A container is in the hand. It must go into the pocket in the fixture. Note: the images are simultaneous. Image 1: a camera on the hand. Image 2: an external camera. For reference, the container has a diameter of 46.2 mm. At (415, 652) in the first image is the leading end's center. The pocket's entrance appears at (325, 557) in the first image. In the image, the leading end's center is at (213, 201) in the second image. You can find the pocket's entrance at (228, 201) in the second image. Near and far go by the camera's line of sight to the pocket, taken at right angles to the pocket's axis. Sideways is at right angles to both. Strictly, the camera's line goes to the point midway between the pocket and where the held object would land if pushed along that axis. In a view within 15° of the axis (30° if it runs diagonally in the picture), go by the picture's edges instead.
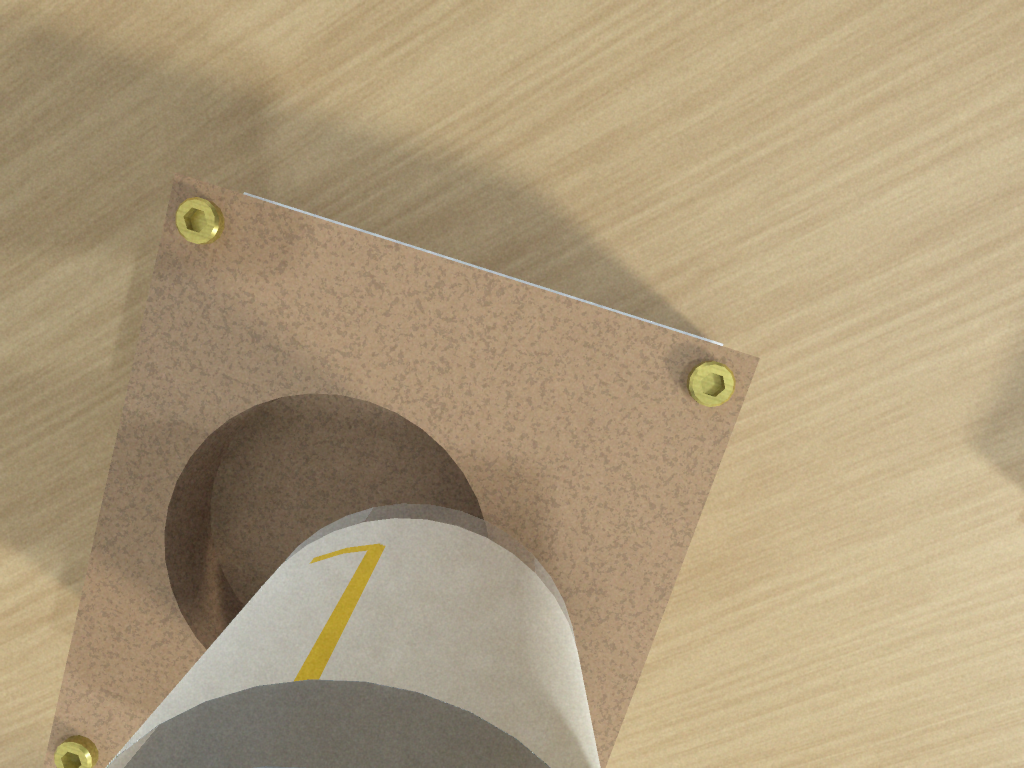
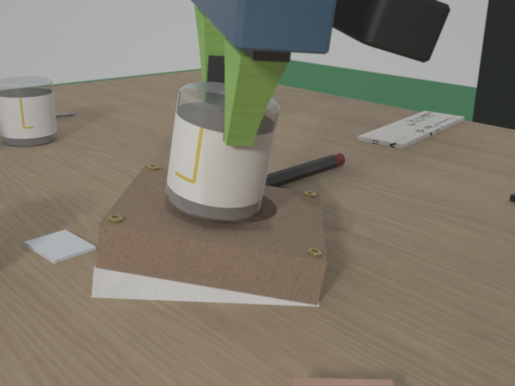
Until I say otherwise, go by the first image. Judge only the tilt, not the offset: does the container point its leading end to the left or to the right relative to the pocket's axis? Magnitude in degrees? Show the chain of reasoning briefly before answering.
Leading end at (415, 652)
20 mm back along its center line: (389, 749)
If it were straight, that would be at (379, 749)
The difference has a component of 8.6 px to the right
At about 8.75 px/mm, that's 8.6 / 8.75 = 1.0 mm
Its tail end leans asin(1.0 / 20) = 3° that way, so its leading end points to the left
Final answer: 3 deg left

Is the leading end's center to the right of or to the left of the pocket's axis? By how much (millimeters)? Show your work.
Leading end at (415, 652), pocket at (325, 557)
Gap along the axis ≈ 6.0 mm
Pushed straight in, it lands at (423, 630)
Its miss has a component of 122.0 px to the right
Scale that way ≈ 6.47 px/mm
Offset = 122.0 / 6.47 = 18.9 mm
Final answer: 18.9 mm right

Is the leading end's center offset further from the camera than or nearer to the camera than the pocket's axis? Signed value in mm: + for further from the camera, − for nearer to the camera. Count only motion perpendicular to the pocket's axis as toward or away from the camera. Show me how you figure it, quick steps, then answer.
The first image: leading end at (415, 652), pocket at (325, 557)
The second image: leading end at (213, 201), pocket at (228, 201)
Let g be the gap along the axis, d the offset away from the first image's camera, and s the offset to the right in the first image
s ≈ 18.8 mm
In the first image it looks 2.1 mm out along the axis: 0.5 g + 0.85 d - 0.16 s = 2.1
In the second image it looks -0.7 mm out along the axis: 0.93 g + 0.09 d - 0.35 s = -0.7
Solving: g = 6.1 mm, d = 2.4 mm
Final answer: 2.4

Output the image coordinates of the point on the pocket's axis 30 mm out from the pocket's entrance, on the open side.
(227, 671)

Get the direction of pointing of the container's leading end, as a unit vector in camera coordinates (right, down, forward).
[0.00, -0.13, 0.99]

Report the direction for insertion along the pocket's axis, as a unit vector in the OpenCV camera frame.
[0.06, -0.14, 0.99]

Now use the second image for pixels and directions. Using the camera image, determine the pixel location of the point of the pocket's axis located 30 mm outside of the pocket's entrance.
(236, 146)

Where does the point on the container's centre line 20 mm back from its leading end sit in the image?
(219, 163)

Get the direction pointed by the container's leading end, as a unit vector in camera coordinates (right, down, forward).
[-0.17, 0.90, 0.39]

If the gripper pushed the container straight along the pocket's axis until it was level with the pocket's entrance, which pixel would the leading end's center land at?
(211, 212)
